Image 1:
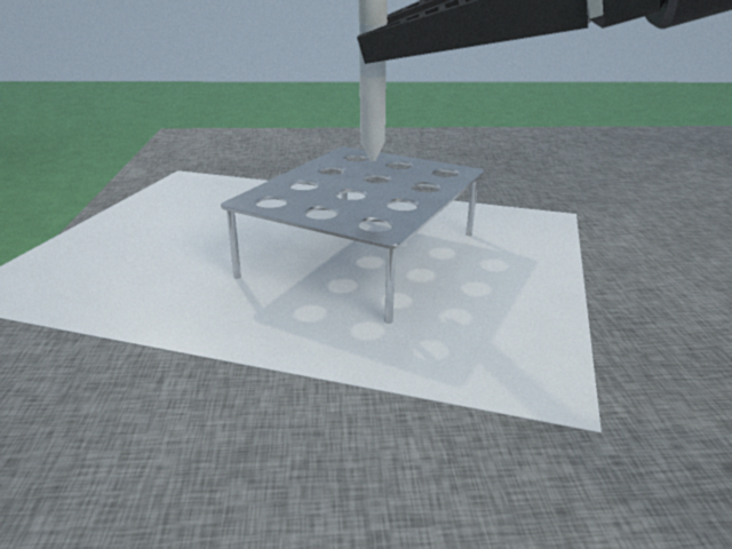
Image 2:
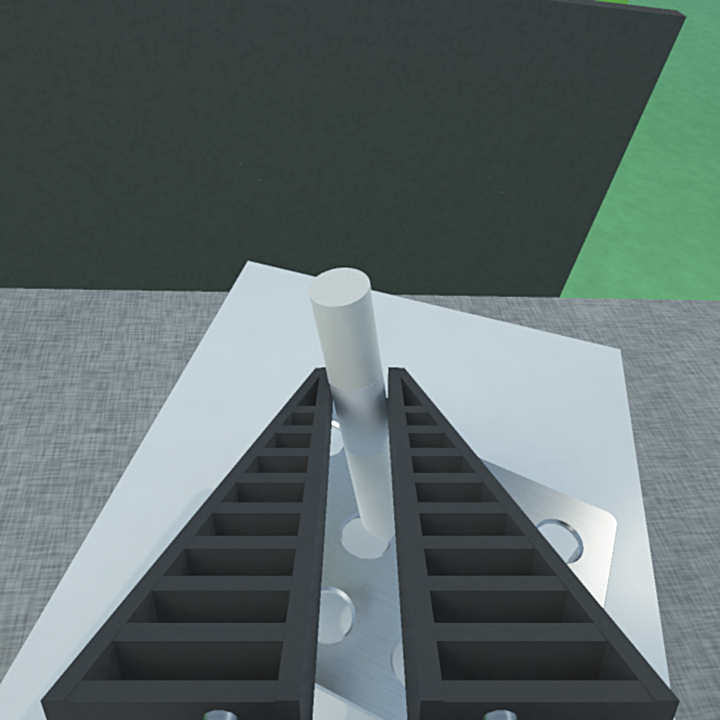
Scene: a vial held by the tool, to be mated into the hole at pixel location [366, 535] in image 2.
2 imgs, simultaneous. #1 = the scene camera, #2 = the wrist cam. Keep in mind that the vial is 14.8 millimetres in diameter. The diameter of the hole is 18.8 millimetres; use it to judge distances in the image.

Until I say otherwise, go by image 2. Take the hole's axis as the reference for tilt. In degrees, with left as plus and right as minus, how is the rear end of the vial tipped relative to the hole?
+15°
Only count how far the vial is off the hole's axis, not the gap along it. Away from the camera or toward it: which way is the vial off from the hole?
toward
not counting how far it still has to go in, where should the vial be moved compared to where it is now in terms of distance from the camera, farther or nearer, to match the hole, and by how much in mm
farther, 11.6 mm
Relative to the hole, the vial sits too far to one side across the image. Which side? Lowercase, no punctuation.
right
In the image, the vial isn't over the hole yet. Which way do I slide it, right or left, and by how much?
Left, 7.4 mm
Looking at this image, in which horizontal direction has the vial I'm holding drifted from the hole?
To the right.
